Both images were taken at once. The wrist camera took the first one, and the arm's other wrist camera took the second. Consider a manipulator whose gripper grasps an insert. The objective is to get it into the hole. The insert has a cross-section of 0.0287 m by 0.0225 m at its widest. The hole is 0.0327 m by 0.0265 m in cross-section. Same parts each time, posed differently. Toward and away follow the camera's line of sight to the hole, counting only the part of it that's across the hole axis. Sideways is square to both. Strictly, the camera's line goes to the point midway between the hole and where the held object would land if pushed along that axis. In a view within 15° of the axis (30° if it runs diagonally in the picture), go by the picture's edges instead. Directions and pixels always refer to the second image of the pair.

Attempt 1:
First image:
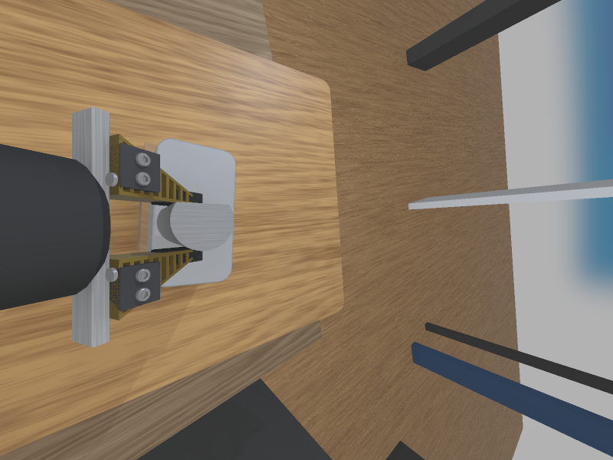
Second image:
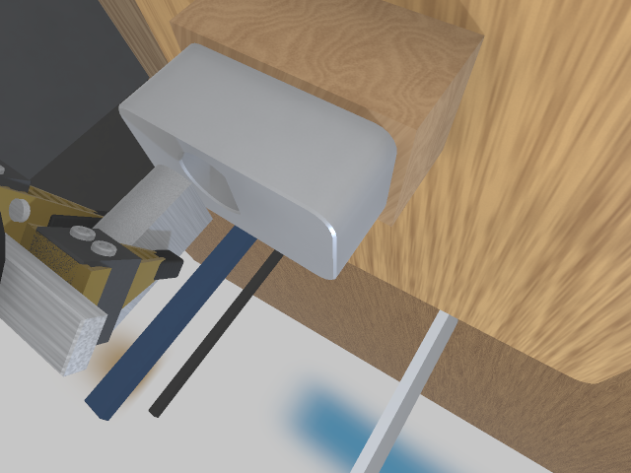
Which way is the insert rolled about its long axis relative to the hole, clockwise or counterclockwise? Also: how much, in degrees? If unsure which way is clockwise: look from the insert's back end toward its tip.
counterclockwise, 2°
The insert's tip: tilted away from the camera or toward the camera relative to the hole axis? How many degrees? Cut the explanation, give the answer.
0°
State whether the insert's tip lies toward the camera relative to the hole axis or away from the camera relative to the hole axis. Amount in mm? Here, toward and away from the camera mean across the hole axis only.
toward, 6.9 mm
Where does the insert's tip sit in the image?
[187, 193]
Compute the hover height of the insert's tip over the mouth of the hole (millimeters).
11.3 mm

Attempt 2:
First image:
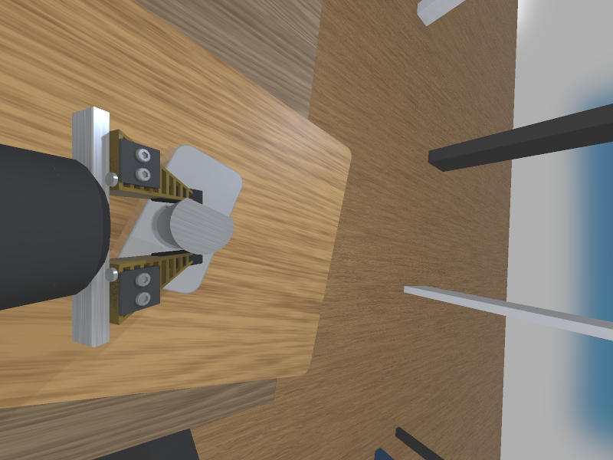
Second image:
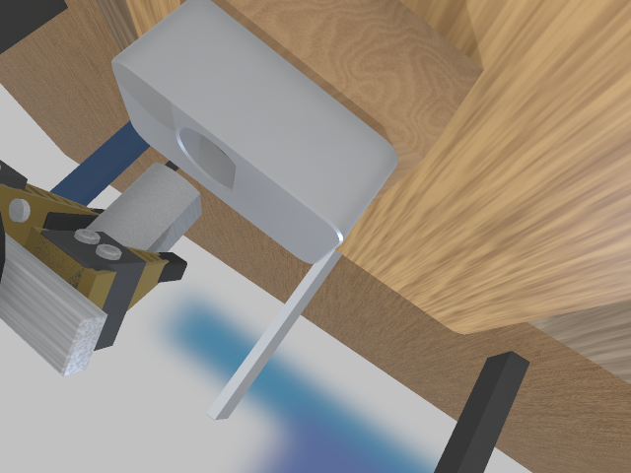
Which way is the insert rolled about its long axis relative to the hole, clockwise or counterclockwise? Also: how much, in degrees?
0°
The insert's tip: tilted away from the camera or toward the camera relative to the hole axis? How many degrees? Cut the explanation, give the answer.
0°
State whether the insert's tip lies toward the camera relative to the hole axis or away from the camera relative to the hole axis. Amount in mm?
toward, 0.8 mm
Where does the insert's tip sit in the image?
[183, 191]
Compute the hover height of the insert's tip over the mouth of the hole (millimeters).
16.2 mm

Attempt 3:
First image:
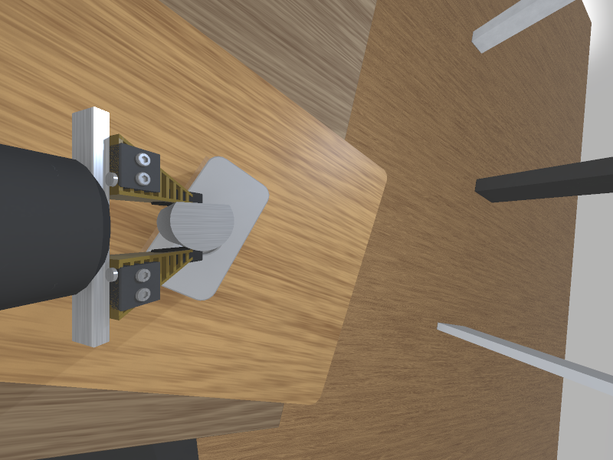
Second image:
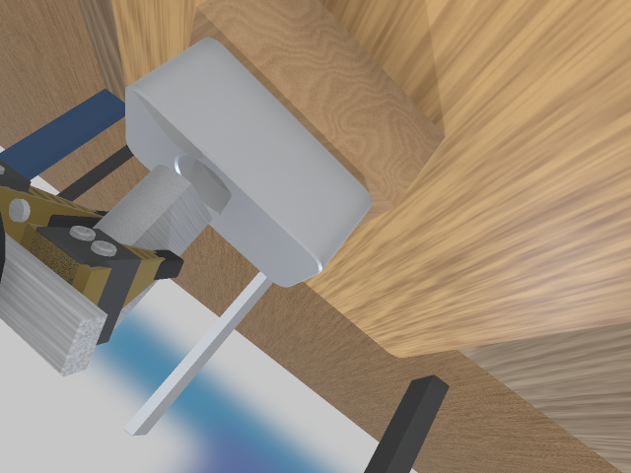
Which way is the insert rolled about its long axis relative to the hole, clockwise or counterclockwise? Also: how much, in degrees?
counterclockwise, 30°
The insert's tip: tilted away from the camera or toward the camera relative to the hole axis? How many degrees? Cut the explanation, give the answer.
toward, 6°
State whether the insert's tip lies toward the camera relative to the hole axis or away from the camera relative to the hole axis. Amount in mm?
toward, 15.2 mm
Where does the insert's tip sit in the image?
[187, 193]
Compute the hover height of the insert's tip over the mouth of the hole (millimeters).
13.2 mm

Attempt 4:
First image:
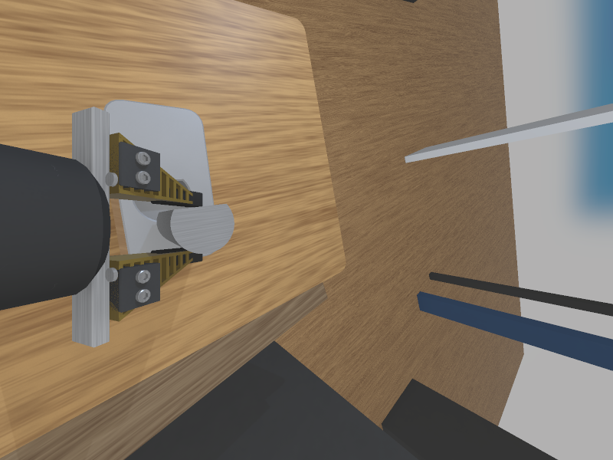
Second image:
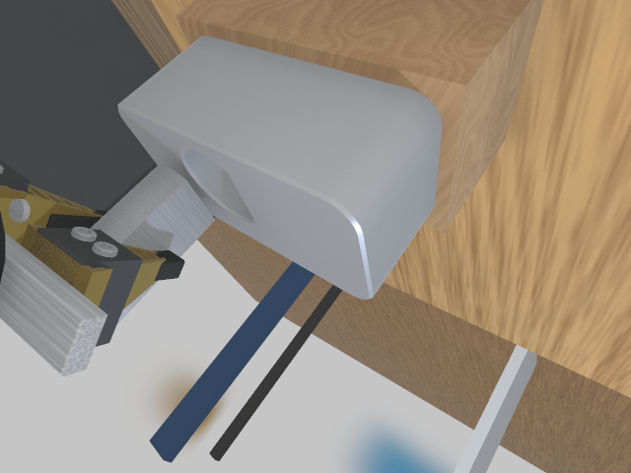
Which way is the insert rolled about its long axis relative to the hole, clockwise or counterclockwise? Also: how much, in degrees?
counterclockwise, 2°
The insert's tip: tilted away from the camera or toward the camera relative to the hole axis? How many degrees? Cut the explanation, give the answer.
0°
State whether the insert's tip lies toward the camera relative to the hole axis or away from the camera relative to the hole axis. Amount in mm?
away, 18.0 mm
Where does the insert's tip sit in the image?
[187, 193]
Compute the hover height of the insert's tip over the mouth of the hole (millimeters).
4.9 mm
